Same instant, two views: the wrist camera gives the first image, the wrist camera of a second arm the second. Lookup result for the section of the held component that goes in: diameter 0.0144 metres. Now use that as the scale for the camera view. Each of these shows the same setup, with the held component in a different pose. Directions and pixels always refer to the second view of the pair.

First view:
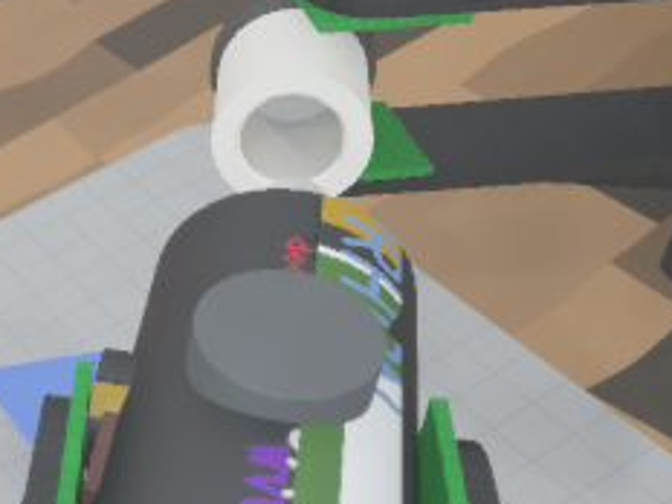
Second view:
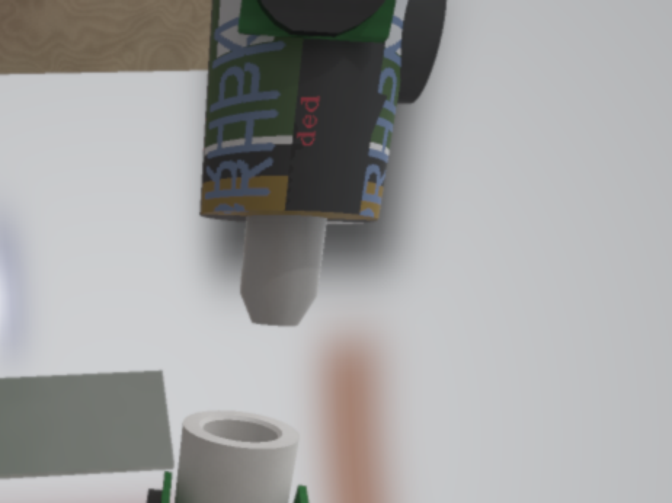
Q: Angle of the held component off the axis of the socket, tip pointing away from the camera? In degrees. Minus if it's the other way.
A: -4

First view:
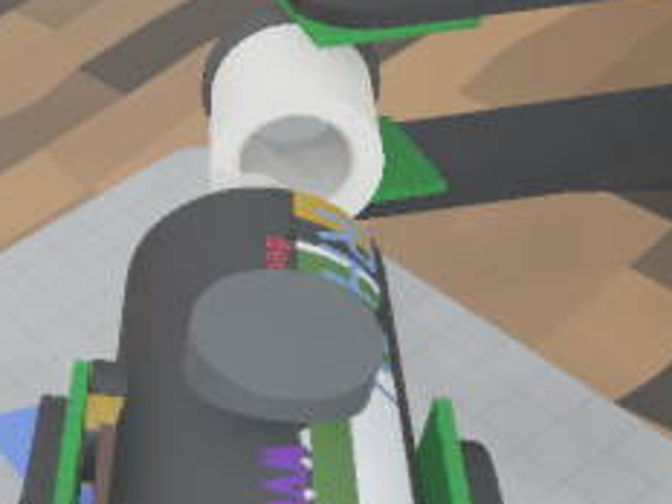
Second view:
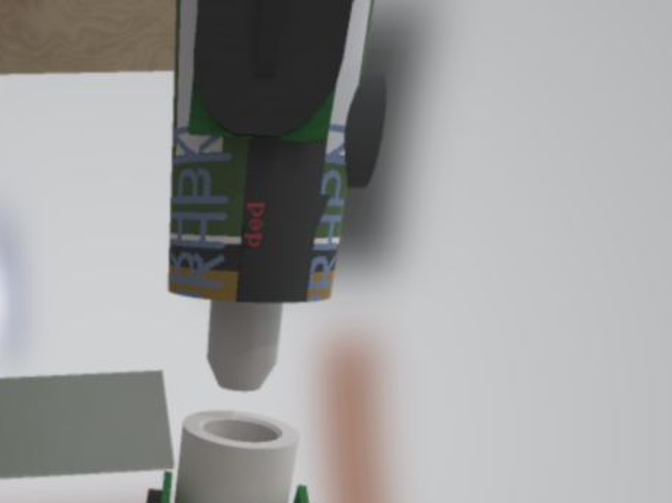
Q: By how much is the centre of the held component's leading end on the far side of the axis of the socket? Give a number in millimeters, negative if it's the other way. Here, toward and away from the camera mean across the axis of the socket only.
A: 5.9

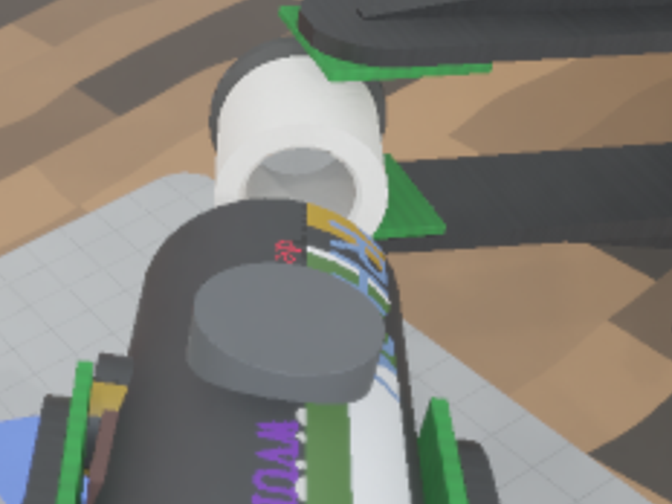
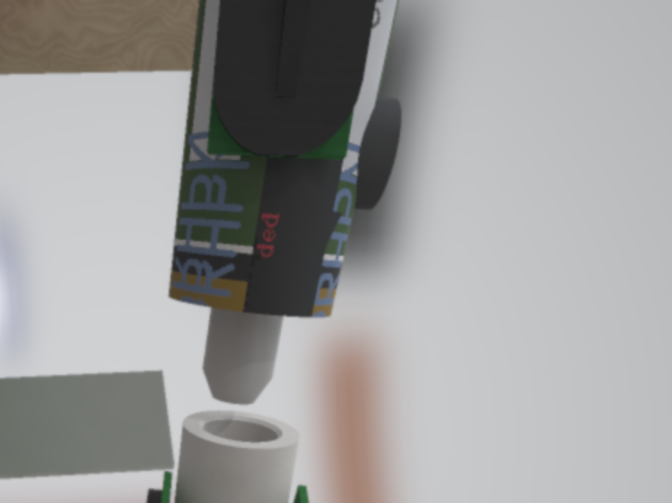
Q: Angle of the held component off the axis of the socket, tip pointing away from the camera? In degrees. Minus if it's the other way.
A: -2
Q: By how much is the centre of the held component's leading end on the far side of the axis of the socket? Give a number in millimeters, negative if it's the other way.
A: 3.3
